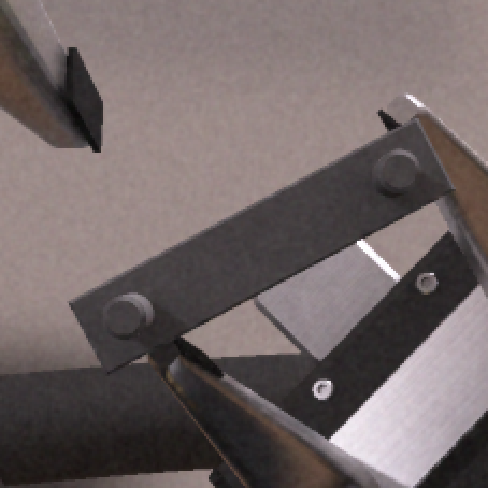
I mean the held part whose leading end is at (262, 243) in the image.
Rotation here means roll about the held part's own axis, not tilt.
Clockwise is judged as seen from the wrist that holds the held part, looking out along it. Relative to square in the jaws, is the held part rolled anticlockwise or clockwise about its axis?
anticlockwise

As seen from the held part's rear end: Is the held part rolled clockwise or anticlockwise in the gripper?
anticlockwise

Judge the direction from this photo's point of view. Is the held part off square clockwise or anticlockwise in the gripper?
clockwise
